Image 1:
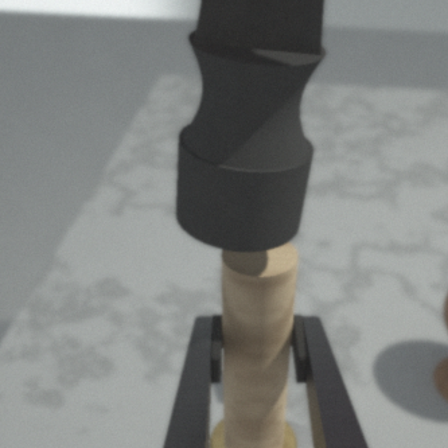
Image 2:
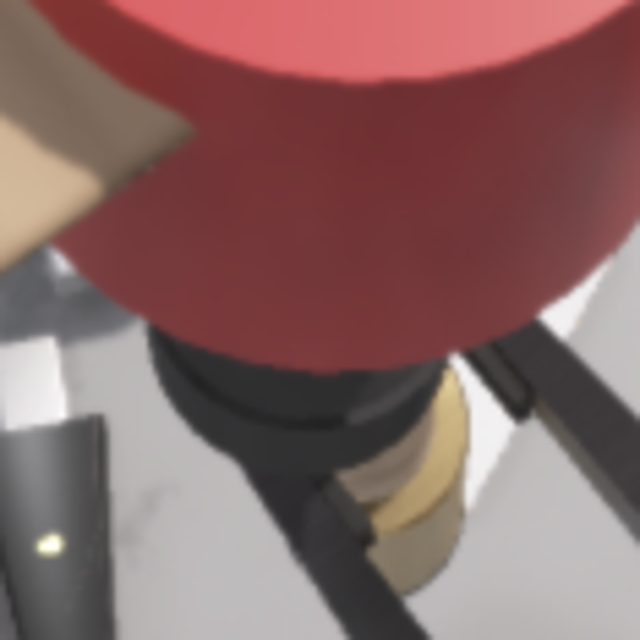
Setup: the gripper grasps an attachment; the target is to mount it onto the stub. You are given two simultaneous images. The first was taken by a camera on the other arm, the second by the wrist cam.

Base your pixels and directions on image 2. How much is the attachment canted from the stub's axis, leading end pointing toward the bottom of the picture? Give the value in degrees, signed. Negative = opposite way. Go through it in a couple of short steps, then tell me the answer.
Leading end at (299, 320)
50 mm back along its center line: (323, 70)
If it were straight, that would be at (255, 124)
The difference has a component of 54.3 px toward the top of the picture
At about 18.26 px/mm, that's 54.3 / 18.26 = 3.0 mm
Its tail end leans asin(3.0 / 50) = 3° that way, so its leading end points toward the bottom of the picture
Answer: 3

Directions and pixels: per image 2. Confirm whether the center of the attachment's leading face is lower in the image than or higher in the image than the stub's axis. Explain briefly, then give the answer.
Leading end at (299, 320), stub at (341, 301)
Gap along the axis ≈ 8.0 mm
Pushed straight on, it lands at (304, 342)
Its miss has a component of 40.7 px toward the bottom of the picture
Scale that way ≈ 13.46 px/mm
Offset = 40.7 / 13.46 = 3.0 mm
Answer: Lower

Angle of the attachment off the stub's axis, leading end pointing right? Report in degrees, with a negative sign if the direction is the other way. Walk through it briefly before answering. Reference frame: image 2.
Leading end at (299, 320)
50 mm back along its center line: (323, 70)
If it were straight, that would be at (255, 124)
The difference has a component of 68.6 px right
At about 18.77 px/mm, that's 68.6 / 18.77 = 3.7 mm
Its tail end leans asin(3.7 / 50) = 4° that way, so its leading end points left
Answer: -4

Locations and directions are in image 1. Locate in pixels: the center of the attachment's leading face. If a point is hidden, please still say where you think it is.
(237, 218)

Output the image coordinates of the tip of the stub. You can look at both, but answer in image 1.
(259, 254)

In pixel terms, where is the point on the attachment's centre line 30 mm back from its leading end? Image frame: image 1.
(258, 38)

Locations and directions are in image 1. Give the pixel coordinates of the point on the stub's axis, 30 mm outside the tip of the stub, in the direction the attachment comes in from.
(264, 91)

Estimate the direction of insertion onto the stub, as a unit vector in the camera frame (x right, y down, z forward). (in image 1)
[0.00, 0.77, 0.63]

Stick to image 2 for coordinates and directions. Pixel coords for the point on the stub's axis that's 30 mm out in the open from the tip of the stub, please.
(327, 200)

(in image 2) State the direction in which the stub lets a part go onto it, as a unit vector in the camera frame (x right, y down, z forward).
[0.09, 0.39, 0.91]

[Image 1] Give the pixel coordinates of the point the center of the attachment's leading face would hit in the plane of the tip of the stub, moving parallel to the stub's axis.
(237, 256)

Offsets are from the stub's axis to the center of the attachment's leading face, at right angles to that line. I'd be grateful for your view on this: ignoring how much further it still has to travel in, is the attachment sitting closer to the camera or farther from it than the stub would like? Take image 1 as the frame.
closer
